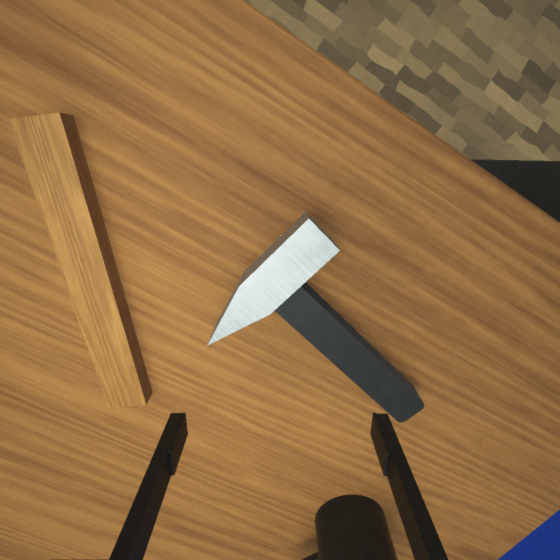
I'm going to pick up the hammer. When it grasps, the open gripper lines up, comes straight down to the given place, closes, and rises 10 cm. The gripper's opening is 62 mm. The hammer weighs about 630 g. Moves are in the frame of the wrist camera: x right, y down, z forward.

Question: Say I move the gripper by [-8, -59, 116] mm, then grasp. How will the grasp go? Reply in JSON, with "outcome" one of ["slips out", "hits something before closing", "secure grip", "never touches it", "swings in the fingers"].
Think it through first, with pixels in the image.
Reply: Open fingertips: [221, 263] and [313, 263]
Their height above the table: 21 mm
Way in: a finger hits the hammer at [315, 260].
Answer: {"outcome": "hits something before closing"}

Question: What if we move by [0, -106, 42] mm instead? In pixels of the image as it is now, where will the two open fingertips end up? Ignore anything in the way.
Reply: [212, 153] and [346, 153]

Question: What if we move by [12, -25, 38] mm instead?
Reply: [237, 331] and [376, 331]
